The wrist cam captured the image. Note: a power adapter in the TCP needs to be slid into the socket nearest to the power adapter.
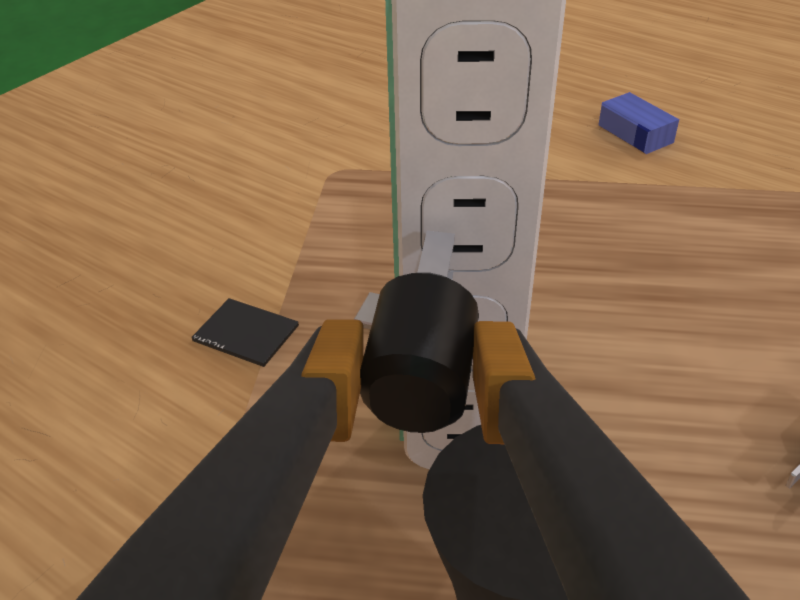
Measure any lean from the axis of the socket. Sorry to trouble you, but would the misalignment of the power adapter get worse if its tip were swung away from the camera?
No

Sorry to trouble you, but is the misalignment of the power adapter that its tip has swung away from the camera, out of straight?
No

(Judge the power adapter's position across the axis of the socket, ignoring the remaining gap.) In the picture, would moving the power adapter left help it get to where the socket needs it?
No

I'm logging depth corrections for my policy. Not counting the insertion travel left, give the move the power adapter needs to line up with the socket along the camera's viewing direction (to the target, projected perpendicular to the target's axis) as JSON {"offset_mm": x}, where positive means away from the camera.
{"offset_mm": -6.1}

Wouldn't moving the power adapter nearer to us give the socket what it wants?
Yes

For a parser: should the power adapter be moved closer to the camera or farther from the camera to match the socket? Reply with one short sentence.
It should be moved closer to the camera.

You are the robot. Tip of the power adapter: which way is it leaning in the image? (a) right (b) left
a
